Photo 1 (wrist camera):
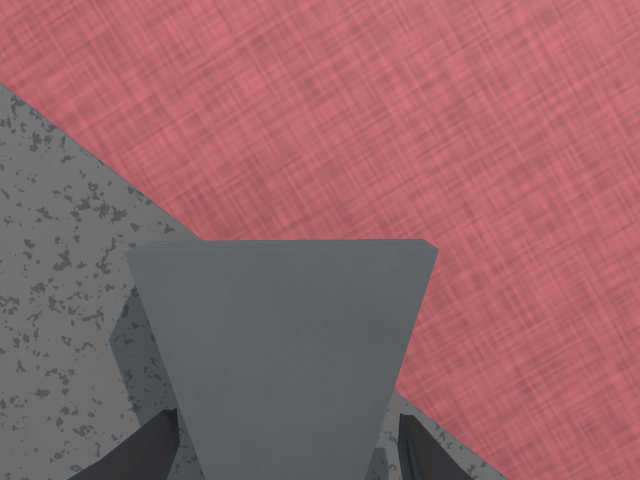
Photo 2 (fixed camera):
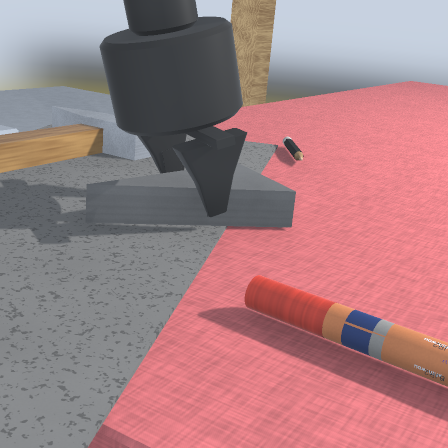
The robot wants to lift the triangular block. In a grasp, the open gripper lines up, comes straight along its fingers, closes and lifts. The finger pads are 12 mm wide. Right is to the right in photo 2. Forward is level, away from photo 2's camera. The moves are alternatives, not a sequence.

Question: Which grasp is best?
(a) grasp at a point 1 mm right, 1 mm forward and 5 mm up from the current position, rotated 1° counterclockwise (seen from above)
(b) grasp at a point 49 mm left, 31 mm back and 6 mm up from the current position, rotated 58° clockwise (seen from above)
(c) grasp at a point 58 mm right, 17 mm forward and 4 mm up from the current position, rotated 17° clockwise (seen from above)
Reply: (a)
